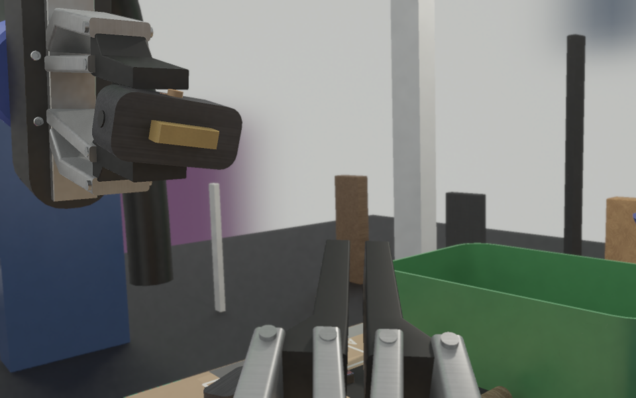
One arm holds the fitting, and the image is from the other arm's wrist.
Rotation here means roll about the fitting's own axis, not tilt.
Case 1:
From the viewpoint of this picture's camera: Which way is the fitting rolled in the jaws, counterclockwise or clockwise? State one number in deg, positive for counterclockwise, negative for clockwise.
-8
